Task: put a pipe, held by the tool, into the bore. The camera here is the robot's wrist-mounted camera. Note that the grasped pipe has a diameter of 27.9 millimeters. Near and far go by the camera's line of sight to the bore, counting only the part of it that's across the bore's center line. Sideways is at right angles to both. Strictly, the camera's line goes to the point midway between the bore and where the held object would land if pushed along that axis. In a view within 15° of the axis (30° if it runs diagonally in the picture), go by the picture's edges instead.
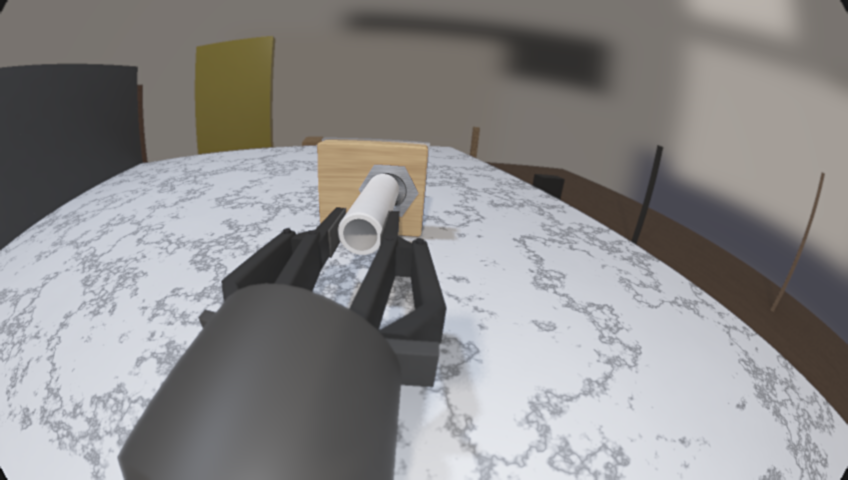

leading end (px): (383, 189)
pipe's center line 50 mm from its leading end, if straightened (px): (374, 207)

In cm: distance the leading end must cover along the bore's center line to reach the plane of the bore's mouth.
Hard to tell from this far: about 0.00 to 2.80 cm. A closer look would help.
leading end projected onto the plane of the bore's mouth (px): (383, 188)
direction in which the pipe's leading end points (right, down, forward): [0.02, -0.44, 0.90]

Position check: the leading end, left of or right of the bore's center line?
left

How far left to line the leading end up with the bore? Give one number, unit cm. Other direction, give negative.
-0.48
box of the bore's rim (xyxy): [371, 174, 405, 207]
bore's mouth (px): (388, 191)

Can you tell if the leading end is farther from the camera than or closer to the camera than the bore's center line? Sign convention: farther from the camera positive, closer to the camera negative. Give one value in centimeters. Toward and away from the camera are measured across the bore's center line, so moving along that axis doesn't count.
-0.10
